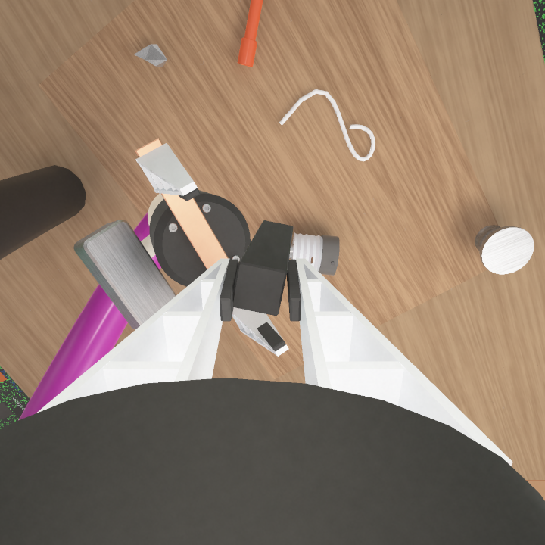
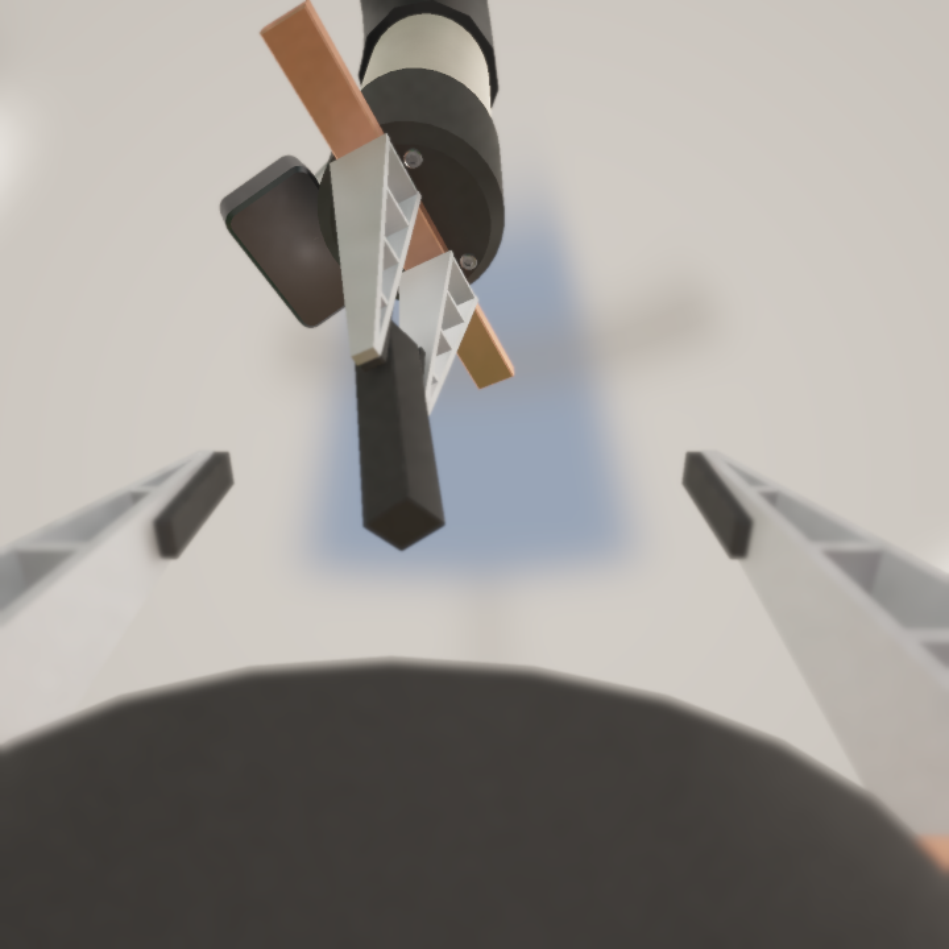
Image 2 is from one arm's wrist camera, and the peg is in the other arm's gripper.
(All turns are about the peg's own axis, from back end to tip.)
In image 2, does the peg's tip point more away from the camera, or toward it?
toward
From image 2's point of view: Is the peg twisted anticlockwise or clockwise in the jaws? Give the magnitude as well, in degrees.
anticlockwise, 11°
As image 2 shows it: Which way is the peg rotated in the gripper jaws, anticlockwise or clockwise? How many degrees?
anticlockwise, 11°
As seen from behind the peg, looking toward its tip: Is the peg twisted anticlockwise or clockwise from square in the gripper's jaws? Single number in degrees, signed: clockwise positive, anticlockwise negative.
11
